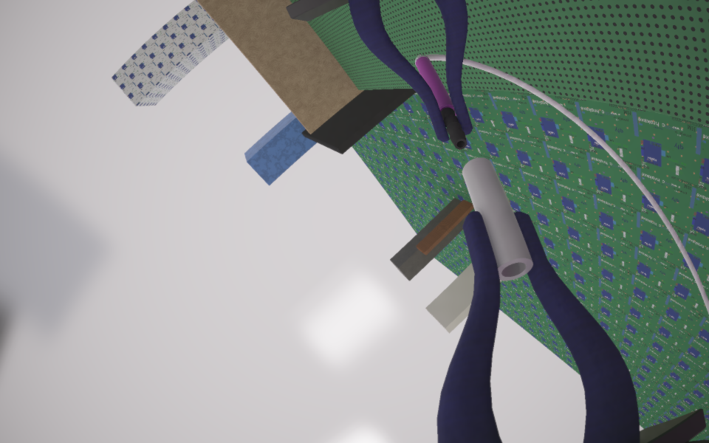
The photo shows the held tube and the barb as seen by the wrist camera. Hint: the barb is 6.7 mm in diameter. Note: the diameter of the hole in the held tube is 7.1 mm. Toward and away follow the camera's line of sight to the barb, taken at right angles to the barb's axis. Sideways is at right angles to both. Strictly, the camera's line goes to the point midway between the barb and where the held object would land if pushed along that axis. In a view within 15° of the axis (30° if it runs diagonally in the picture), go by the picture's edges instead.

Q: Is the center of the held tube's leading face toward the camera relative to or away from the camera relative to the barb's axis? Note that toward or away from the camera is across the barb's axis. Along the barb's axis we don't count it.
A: Toward
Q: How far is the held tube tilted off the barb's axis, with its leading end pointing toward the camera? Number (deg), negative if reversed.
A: 0
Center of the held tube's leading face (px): (477, 169)
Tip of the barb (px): (460, 144)
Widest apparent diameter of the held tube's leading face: 31 px
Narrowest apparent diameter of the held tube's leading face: 23 px
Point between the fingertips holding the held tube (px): (495, 217)
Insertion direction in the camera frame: [0.00, -0.76, 0.66]
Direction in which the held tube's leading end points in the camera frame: [0.00, -0.76, 0.66]
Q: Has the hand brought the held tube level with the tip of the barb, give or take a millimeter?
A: No
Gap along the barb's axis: 20.0 mm
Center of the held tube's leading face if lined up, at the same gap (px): (474, 177)
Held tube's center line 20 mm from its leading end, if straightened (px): (494, 212)
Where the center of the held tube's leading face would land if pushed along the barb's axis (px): (463, 136)
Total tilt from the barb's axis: 0 degrees
